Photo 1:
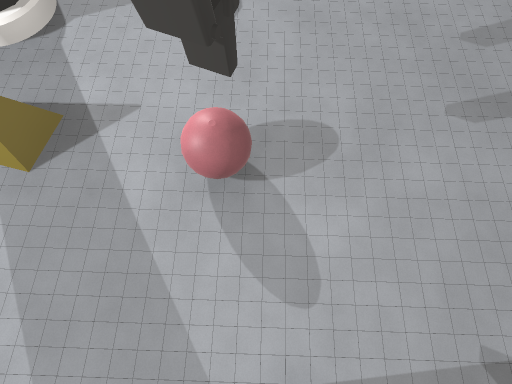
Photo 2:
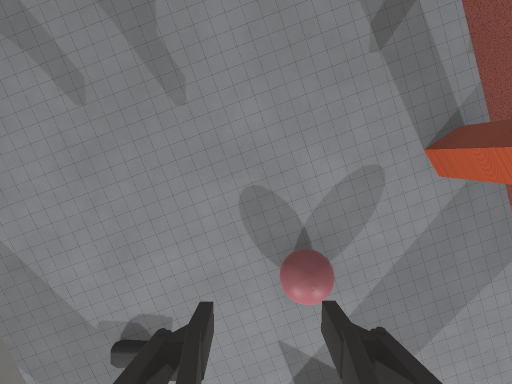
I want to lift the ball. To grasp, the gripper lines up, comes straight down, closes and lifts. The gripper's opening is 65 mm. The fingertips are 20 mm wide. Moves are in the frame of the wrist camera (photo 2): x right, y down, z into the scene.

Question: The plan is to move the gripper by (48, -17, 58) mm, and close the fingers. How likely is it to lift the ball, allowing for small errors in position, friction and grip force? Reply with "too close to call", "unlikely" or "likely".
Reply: too close to call
